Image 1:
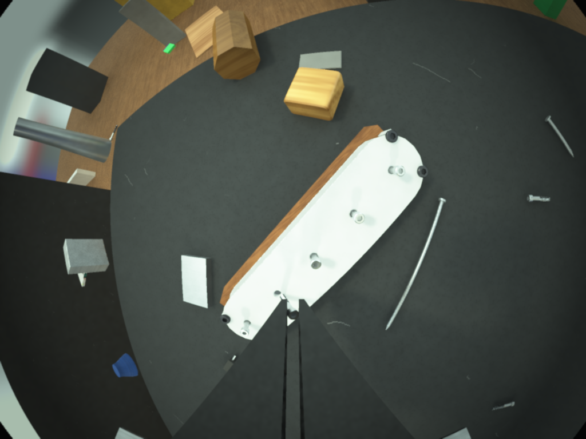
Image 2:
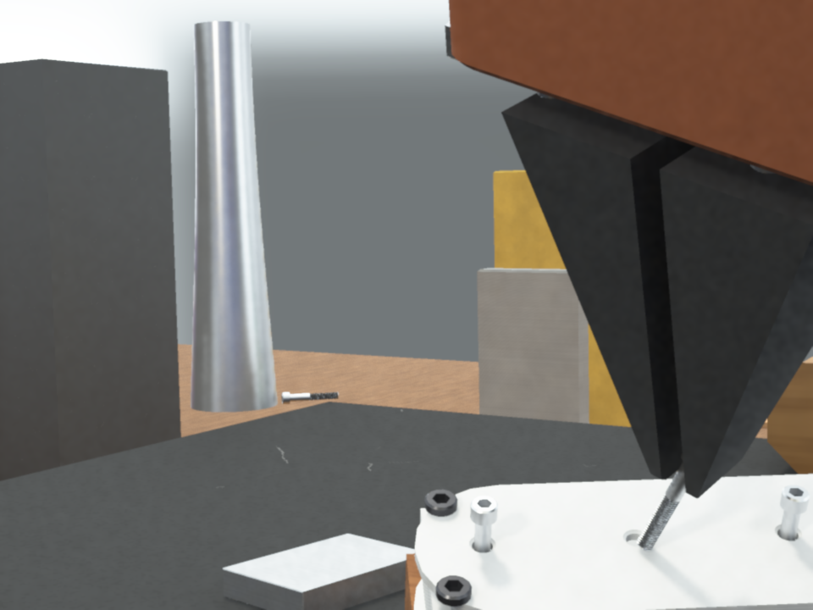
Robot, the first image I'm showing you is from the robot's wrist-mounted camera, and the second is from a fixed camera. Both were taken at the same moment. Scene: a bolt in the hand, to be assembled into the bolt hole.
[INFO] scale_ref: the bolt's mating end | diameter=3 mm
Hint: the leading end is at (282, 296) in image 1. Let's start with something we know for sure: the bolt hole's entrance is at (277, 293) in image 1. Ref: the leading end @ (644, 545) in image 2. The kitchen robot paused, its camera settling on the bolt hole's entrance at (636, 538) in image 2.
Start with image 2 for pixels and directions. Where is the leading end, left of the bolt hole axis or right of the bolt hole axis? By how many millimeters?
Right, 1 mm
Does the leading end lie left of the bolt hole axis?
No
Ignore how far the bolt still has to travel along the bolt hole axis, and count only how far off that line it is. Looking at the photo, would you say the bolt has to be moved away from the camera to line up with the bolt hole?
Yes
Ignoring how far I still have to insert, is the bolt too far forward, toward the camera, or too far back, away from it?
It's too far forward.
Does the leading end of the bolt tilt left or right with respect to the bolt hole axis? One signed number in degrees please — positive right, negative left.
-19
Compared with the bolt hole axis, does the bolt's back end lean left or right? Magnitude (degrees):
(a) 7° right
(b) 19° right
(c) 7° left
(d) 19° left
b
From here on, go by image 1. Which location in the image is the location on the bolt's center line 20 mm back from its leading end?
(292, 312)
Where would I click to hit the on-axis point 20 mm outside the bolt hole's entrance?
(274, 318)
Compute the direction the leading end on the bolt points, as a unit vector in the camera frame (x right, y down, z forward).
[-0.25, -0.02, 0.97]
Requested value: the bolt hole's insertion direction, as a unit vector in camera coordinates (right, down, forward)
[0.00, -0.23, 0.97]
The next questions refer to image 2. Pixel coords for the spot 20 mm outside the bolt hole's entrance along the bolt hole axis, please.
(648, 444)
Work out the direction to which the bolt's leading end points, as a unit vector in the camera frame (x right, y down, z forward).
[-0.33, 0.80, 0.50]
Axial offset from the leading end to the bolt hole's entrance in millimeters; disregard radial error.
1 mm
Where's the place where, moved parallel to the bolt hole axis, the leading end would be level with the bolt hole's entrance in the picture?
(643, 547)
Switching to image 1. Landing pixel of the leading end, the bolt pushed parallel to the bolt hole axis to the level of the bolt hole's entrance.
(282, 295)
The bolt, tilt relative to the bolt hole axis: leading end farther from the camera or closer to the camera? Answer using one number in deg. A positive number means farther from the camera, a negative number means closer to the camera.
+14
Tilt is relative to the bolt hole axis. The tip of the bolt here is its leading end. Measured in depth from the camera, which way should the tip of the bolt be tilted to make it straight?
Toward the camera
